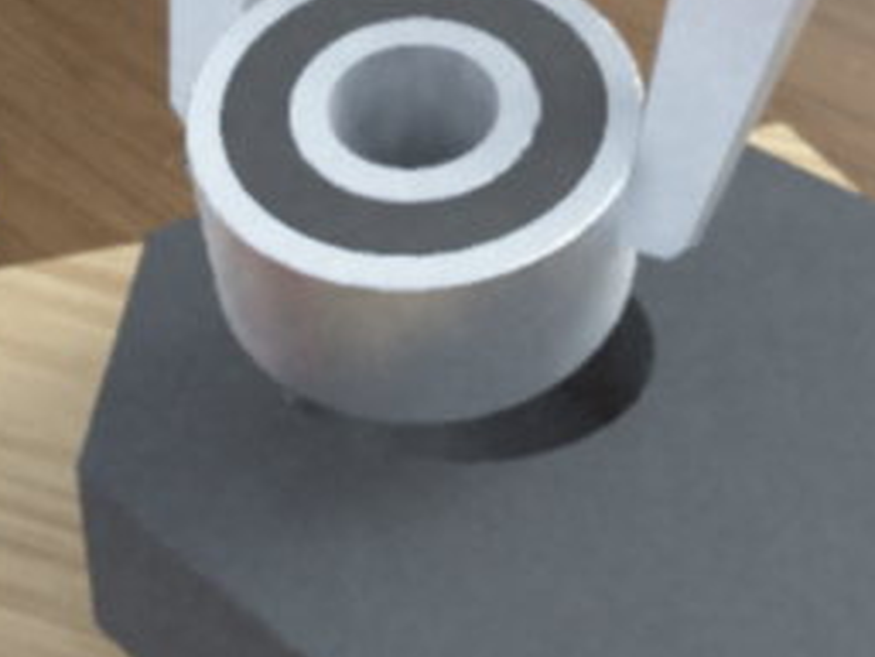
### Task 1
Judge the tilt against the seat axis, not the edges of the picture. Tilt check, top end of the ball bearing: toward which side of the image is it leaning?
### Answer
Left
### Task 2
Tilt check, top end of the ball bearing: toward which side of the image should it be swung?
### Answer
Right
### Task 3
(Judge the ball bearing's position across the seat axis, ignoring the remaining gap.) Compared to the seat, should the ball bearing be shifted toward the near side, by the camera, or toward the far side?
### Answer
Toward the far side, 9.7 mm.
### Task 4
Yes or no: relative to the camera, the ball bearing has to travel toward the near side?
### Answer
No
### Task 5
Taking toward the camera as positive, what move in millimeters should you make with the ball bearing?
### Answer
-9.7 mm
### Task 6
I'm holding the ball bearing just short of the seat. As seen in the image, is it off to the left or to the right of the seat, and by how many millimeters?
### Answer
To the left, 4.5 mm
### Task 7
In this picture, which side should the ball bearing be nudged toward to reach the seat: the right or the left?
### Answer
It should be nudged toward the right.
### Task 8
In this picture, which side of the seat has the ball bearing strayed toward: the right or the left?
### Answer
It has strayed toward the left.
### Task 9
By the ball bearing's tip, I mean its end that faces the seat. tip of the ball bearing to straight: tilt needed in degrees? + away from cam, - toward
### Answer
-18°
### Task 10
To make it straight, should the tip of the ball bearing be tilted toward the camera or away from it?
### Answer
The tip should be tilted 18° toward the camera.
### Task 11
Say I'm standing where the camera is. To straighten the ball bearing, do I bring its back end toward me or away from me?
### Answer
Away
